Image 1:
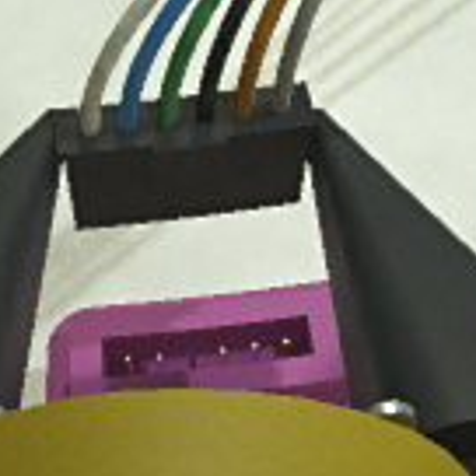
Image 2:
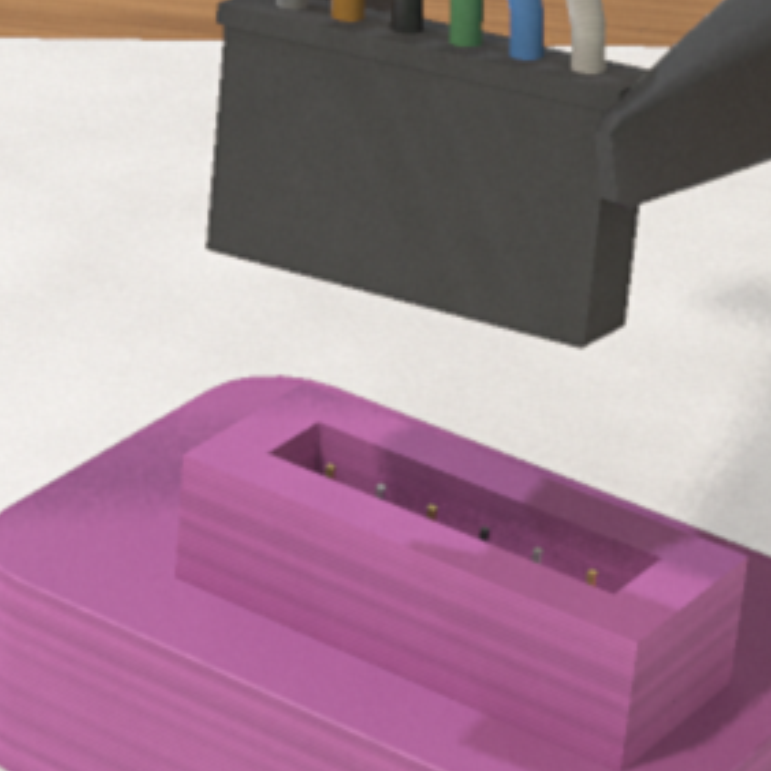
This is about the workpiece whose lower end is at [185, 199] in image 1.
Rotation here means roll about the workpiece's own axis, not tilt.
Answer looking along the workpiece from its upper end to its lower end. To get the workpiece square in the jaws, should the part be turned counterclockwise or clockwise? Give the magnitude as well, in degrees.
8° clockwise
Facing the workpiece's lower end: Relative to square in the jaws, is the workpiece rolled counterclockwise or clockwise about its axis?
clockwise
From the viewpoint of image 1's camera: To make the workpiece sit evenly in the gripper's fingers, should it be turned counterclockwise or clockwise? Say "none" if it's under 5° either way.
clockwise
